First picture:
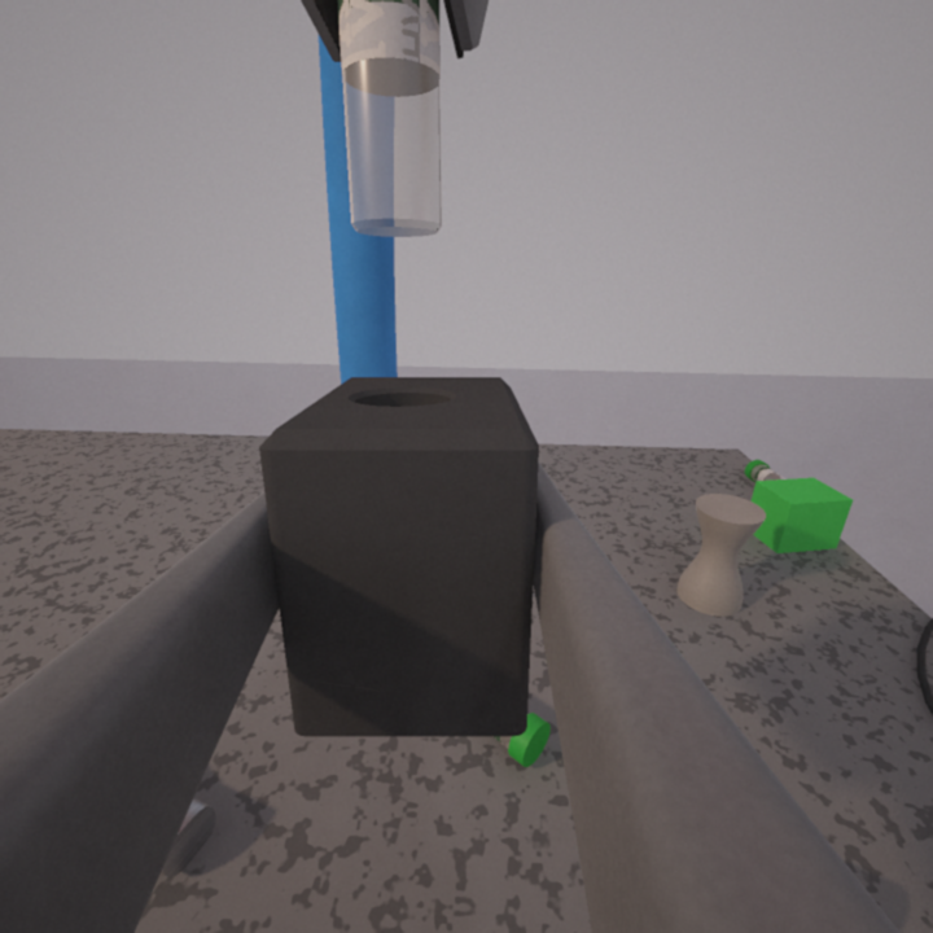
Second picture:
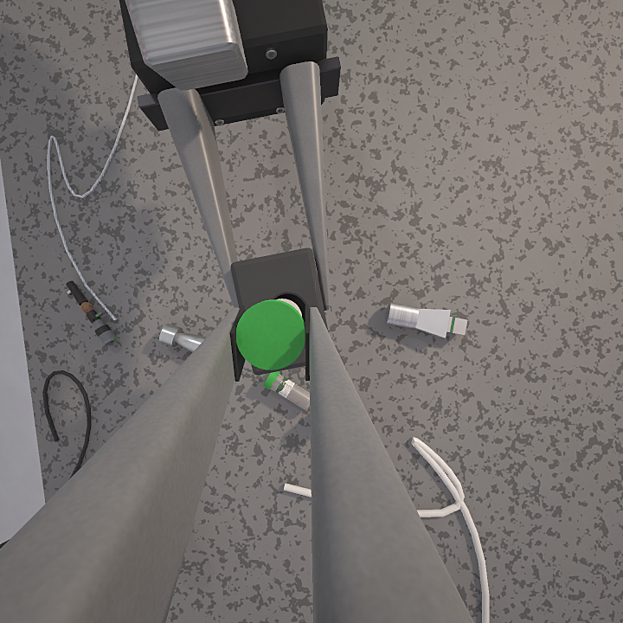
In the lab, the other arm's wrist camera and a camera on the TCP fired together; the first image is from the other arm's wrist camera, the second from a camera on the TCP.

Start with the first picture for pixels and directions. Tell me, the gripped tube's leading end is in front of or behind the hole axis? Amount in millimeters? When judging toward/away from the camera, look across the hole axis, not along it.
in front, 0.5 mm
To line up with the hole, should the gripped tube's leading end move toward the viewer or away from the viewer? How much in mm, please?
away, 0.5 mm
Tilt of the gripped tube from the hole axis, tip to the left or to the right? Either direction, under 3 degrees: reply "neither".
neither
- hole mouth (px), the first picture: [402, 396]
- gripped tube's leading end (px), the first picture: [397, 232]
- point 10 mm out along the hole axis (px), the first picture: [400, 335]
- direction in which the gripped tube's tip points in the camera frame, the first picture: [0.00, 0.95, 0.30]
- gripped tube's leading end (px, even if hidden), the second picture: [282, 317]
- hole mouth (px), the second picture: [287, 313]
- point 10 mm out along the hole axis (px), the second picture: [286, 315]
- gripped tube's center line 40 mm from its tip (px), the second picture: [271, 334]
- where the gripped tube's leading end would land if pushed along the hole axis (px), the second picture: [286, 312]
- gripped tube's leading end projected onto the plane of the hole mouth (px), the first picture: [403, 396]
